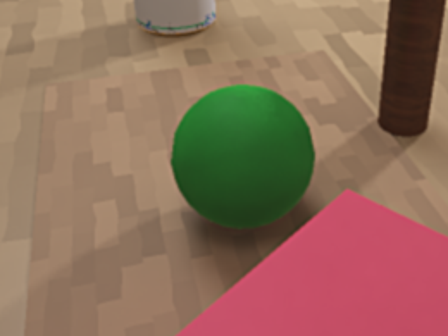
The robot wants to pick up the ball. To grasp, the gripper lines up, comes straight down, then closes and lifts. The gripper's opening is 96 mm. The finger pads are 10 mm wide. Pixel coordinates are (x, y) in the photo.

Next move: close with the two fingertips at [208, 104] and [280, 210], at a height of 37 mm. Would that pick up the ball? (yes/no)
yes
